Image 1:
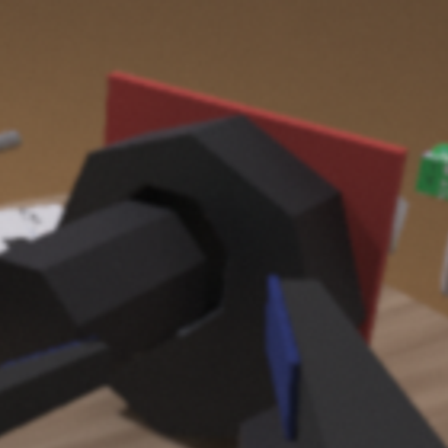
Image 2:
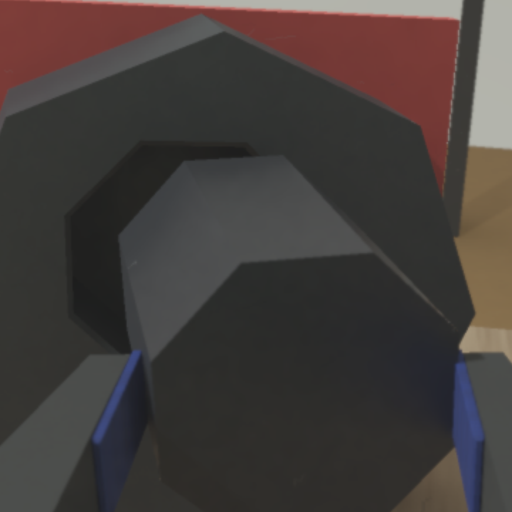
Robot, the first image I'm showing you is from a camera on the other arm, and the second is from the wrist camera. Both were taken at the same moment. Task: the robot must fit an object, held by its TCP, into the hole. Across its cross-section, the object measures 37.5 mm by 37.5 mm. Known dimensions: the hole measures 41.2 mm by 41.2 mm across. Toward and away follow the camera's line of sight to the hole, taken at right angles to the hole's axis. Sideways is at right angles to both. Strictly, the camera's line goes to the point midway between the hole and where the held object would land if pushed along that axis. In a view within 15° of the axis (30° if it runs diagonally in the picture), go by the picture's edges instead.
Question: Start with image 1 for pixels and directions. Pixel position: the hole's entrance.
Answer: (164, 259)

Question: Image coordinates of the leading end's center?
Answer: (148, 270)

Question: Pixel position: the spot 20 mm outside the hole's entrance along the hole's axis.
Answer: (122, 280)

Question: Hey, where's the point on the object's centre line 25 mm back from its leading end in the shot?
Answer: (92, 298)

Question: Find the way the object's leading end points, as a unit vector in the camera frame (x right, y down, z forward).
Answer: [0.58, -0.35, 0.74]

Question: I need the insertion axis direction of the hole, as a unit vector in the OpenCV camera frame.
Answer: [0.58, -0.35, 0.74]

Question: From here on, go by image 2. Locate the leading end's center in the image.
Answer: (239, 273)

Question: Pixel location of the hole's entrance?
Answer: (193, 266)

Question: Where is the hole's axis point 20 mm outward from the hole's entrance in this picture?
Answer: (208, 303)

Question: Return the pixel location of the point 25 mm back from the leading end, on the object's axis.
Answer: (267, 326)

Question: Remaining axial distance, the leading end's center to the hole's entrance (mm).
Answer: 15.8 mm

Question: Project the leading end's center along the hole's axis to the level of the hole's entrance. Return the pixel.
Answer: (224, 246)

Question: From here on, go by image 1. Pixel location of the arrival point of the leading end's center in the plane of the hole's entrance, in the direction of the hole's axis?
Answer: (180, 254)

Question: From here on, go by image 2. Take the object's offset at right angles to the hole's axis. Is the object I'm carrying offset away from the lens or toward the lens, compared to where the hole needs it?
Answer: It's offset toward the lens.

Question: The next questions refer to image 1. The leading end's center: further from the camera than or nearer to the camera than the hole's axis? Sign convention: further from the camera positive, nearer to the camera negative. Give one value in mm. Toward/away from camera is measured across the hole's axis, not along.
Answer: -6.5

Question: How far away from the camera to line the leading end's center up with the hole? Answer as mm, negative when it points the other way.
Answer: 6.5
